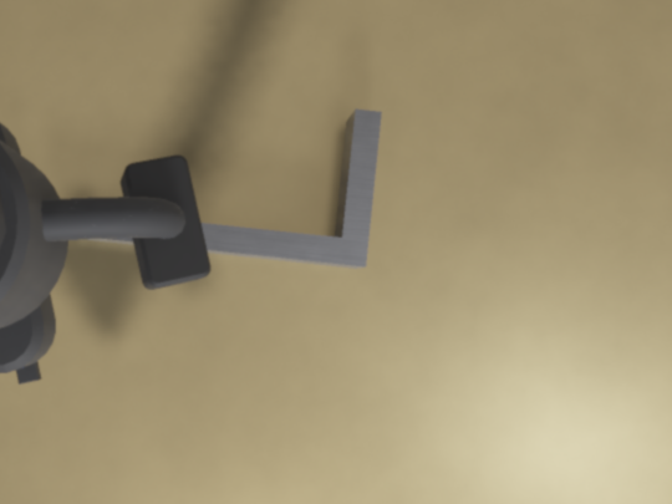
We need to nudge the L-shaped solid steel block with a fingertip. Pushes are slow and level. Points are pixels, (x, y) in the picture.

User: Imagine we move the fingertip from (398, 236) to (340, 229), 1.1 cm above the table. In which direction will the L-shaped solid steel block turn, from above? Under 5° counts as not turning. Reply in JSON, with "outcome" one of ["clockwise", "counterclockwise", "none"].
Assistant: {"outcome": "none"}
